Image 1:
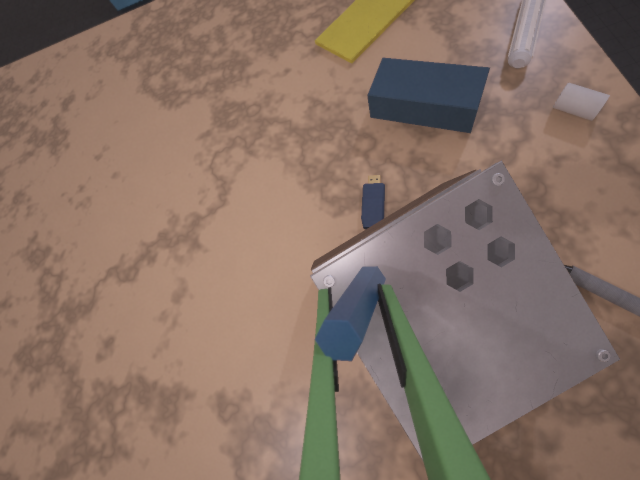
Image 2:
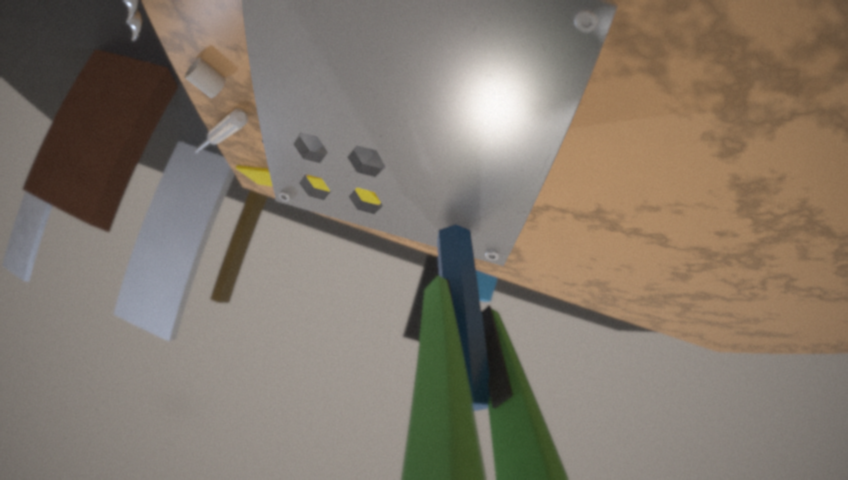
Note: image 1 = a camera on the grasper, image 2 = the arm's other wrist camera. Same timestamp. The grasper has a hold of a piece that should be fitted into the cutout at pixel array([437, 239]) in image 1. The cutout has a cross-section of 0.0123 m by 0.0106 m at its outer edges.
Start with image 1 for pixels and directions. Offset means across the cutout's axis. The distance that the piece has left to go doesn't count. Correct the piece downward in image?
No

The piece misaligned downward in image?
Yes

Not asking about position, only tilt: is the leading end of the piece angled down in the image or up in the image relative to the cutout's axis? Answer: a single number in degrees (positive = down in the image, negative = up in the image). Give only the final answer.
-8

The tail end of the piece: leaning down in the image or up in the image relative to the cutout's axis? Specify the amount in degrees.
8° down
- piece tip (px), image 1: [370, 278]
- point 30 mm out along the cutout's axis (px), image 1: [471, 241]
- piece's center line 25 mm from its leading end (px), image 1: [359, 300]
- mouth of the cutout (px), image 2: [365, 201]
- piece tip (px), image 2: [453, 234]
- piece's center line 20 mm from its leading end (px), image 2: [459, 291]
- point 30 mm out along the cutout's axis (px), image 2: [328, 274]
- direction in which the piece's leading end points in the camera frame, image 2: [-0.04, -0.81, 0.59]
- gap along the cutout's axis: 3.0 mm
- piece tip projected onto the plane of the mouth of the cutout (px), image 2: [455, 227]
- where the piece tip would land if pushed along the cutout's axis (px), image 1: [369, 277]
